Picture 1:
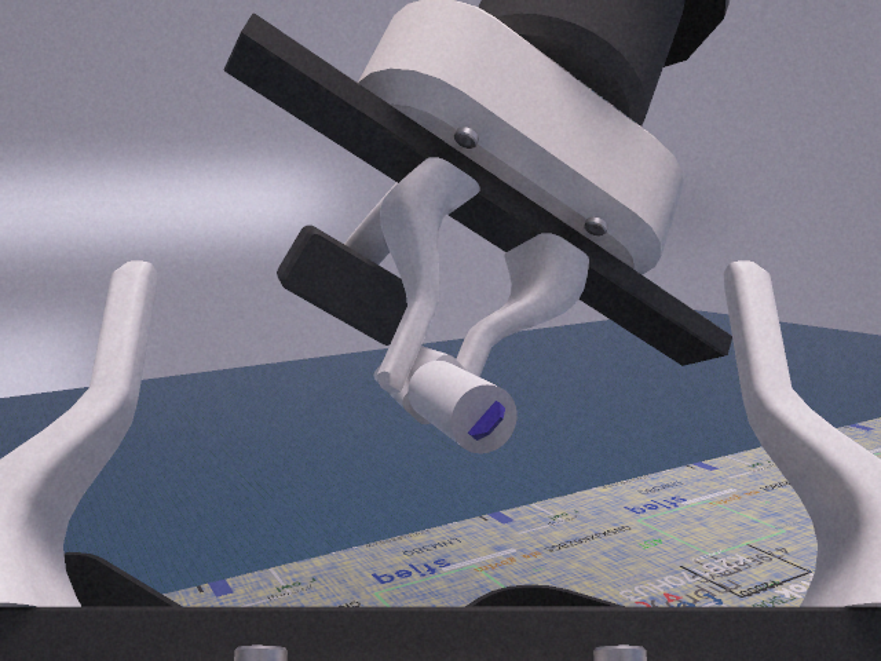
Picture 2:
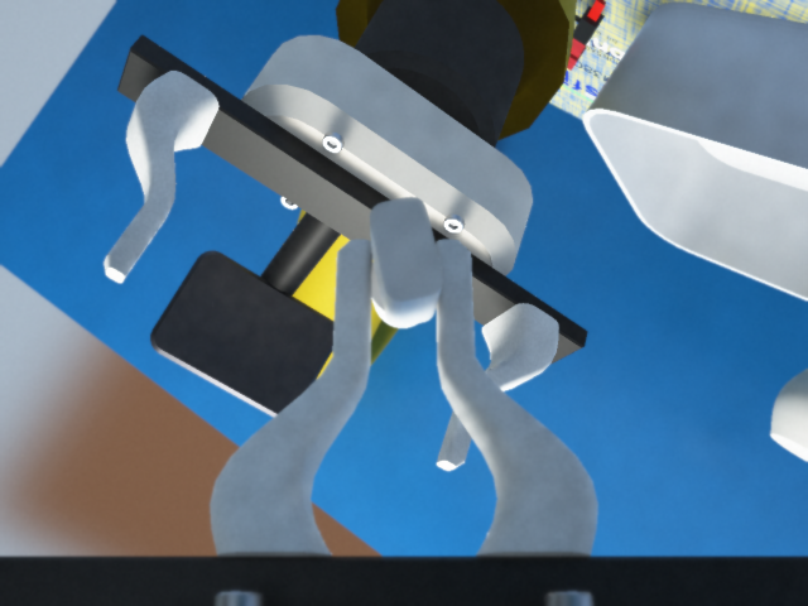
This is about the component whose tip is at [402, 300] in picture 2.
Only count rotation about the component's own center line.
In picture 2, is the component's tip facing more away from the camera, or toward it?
away
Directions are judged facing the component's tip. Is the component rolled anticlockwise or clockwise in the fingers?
clockwise
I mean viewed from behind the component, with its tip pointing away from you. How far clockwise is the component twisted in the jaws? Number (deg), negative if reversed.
-13
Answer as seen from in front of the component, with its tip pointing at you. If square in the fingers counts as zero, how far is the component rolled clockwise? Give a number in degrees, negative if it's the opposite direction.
+13
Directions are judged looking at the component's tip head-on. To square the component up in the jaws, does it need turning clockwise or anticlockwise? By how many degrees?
13° anticlockwise
